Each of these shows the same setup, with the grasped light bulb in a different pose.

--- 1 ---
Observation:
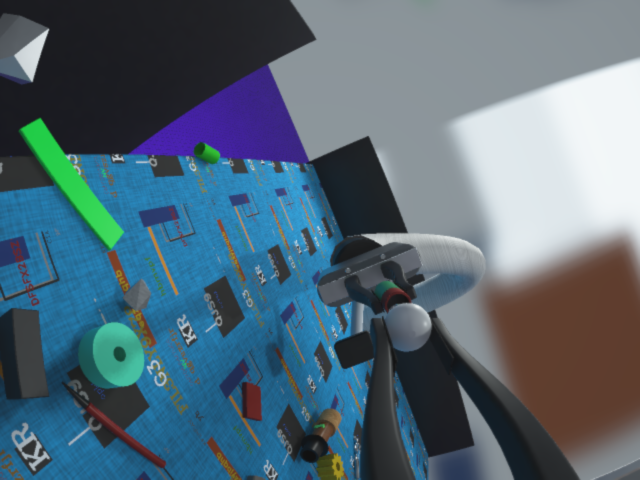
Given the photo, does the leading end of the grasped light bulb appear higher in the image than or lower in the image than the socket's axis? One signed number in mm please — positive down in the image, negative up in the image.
3

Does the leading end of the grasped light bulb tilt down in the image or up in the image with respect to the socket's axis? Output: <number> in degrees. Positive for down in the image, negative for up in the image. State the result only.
0

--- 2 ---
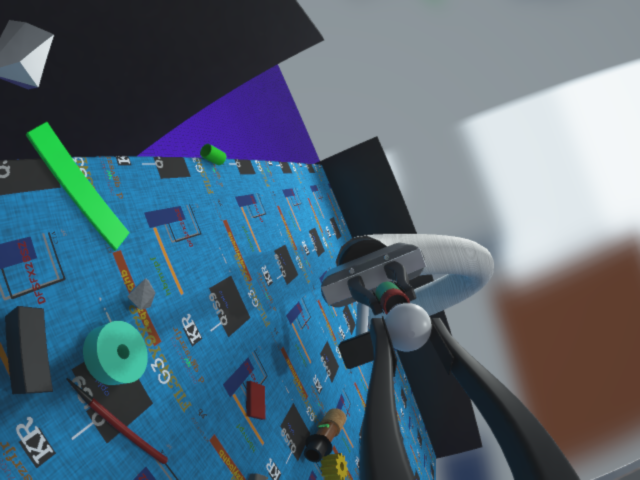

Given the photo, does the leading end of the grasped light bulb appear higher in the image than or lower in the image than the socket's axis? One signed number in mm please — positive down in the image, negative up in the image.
2

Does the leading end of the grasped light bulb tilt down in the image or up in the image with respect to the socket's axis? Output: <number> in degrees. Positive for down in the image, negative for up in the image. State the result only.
0

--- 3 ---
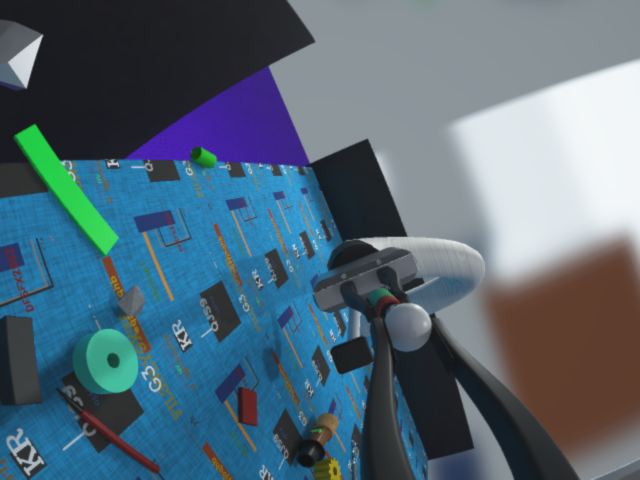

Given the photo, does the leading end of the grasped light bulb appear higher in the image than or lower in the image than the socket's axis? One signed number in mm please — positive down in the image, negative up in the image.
-1

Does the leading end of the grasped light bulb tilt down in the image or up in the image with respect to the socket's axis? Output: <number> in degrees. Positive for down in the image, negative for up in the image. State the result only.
0

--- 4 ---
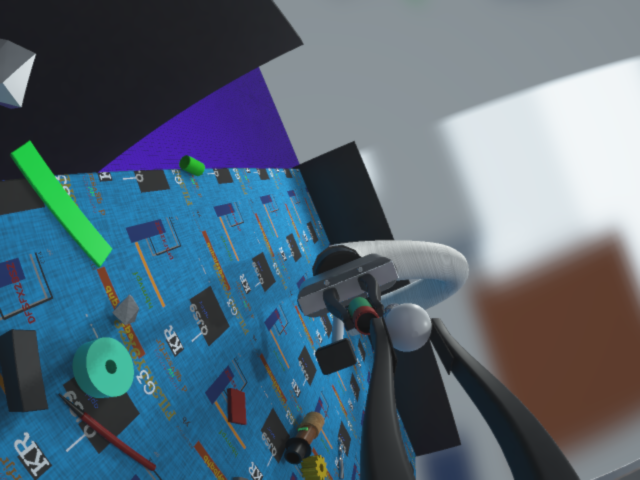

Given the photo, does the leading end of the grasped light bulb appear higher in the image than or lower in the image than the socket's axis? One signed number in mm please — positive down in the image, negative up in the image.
-11

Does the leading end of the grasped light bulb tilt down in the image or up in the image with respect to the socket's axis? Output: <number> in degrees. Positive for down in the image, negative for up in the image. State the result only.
0

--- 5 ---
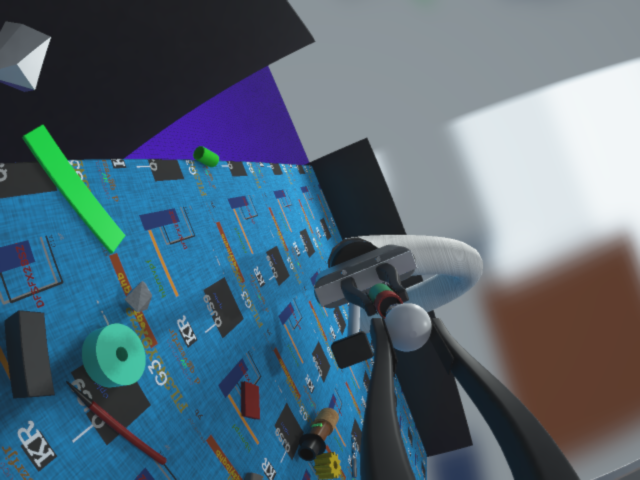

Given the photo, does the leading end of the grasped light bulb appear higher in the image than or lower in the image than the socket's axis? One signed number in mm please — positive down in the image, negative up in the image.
0

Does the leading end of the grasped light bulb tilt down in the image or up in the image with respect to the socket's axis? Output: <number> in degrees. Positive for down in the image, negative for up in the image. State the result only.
0

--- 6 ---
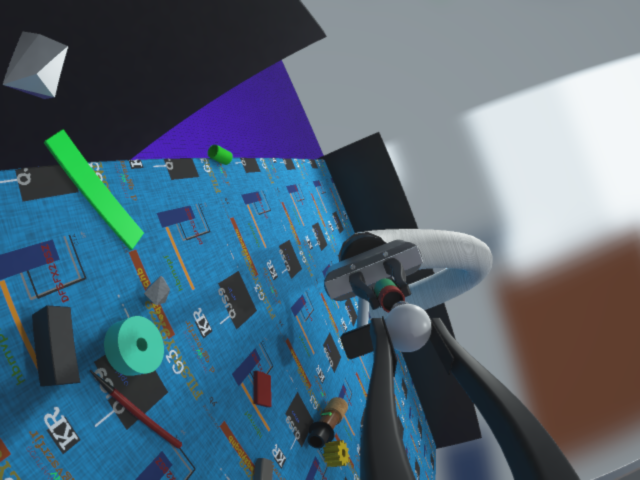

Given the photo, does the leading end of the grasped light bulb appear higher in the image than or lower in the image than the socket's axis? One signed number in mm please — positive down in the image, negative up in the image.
-1

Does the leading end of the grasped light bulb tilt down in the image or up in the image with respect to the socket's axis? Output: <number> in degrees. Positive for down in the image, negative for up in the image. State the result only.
-2

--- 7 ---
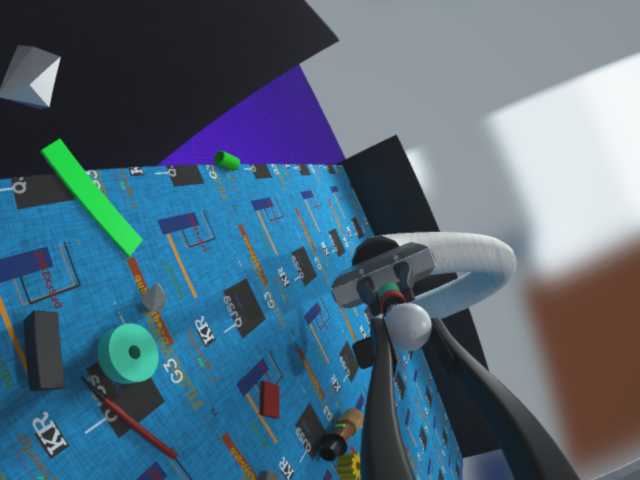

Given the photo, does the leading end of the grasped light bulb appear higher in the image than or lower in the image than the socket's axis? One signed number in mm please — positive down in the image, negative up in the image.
1

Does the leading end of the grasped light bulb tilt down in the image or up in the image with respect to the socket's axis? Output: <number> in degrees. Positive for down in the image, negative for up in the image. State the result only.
0

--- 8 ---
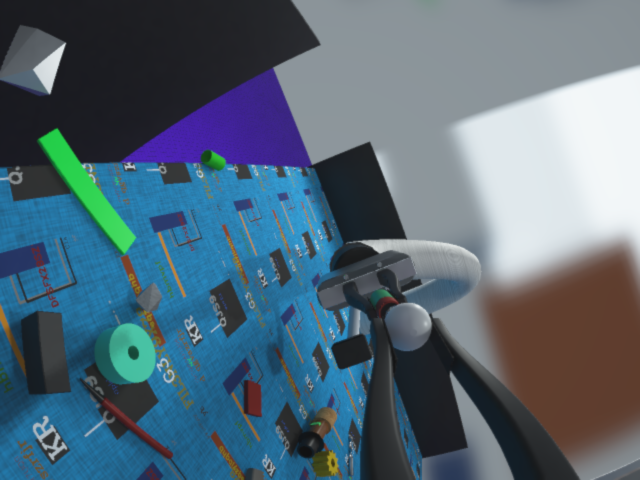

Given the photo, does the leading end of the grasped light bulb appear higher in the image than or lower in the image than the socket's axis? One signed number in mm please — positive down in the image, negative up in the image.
-5

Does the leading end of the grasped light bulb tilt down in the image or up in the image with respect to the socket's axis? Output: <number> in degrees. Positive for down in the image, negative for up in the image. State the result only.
3
